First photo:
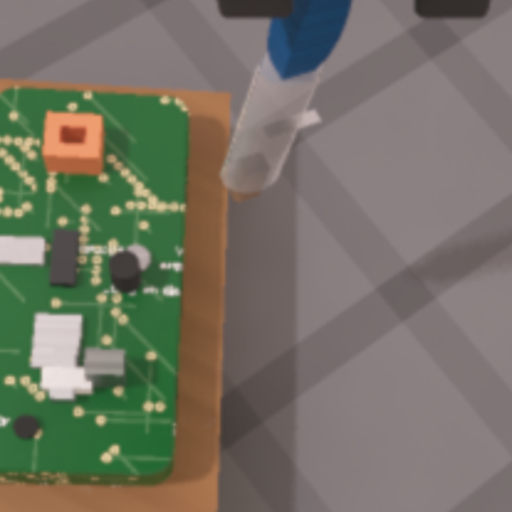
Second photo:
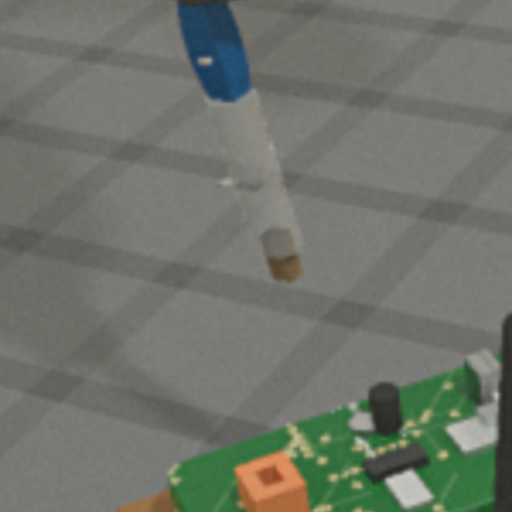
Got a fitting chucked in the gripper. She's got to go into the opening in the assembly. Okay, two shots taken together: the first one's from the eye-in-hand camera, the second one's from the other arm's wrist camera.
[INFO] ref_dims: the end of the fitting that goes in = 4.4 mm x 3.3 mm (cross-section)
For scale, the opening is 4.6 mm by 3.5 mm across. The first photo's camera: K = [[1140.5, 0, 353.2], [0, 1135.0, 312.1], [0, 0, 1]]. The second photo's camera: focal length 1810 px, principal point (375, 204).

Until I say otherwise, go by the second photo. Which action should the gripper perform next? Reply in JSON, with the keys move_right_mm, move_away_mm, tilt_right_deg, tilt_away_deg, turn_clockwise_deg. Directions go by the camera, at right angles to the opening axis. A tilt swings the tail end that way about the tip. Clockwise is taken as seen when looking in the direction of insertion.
{"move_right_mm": -8.2, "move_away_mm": -33.7, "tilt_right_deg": 8, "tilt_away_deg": -7, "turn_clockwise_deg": 28}
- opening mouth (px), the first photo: (72, 135)
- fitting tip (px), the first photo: (243, 191)
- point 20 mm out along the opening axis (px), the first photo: (60, 77)
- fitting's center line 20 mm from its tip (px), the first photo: (269, 123)
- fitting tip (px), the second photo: (288, 277)
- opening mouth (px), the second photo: (269, 475)
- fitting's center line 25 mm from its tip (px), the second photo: (247, 148)
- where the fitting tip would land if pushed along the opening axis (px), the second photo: (299, 351)
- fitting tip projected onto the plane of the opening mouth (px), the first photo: (239, 229)
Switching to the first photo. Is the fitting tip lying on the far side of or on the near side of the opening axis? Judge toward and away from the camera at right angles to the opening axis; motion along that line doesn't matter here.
near side
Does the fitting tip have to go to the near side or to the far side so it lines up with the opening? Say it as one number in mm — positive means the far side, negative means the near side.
20.1
